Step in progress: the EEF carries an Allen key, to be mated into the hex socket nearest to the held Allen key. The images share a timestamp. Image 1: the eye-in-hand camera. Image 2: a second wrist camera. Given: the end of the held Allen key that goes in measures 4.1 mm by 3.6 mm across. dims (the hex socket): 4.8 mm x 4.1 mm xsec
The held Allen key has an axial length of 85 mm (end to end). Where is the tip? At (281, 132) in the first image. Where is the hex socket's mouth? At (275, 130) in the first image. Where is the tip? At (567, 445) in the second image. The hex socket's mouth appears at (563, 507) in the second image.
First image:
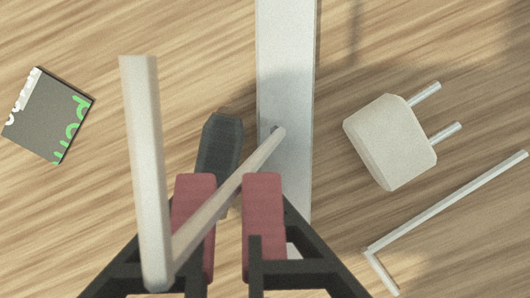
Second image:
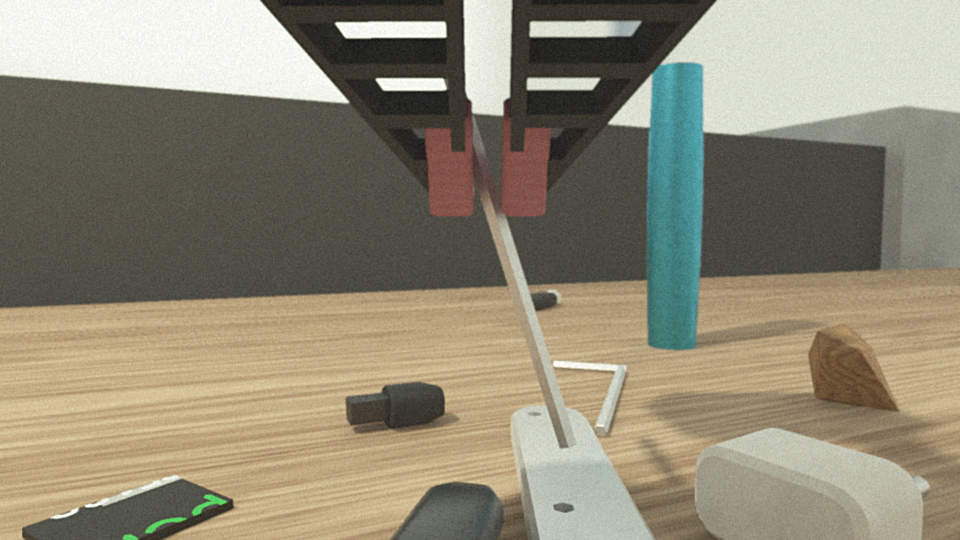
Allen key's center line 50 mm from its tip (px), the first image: (235, 183)
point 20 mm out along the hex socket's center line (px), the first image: (280, 144)
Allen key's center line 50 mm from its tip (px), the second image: (494, 211)
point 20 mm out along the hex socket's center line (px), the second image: (564, 410)
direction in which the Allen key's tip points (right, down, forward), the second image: [0.30, 0.95, 0.07]
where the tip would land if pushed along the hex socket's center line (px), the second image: (567, 502)
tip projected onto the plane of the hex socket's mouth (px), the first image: (278, 125)
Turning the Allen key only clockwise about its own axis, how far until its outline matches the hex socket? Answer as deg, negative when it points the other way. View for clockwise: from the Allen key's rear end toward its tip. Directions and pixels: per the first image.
-1
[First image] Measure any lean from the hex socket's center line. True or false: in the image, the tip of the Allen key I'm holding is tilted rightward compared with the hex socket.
True
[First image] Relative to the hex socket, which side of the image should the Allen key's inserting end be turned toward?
Left
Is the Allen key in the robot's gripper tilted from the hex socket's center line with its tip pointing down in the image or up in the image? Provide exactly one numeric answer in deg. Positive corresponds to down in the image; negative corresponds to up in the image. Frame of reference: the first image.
-1
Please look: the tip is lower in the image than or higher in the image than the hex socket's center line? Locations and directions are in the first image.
higher
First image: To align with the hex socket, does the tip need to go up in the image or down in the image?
down
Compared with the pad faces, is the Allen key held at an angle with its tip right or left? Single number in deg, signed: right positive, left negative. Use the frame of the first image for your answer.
18
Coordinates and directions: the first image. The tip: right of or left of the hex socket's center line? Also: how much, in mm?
right, 1 mm
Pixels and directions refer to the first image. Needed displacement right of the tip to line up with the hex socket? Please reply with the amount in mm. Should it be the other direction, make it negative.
-1
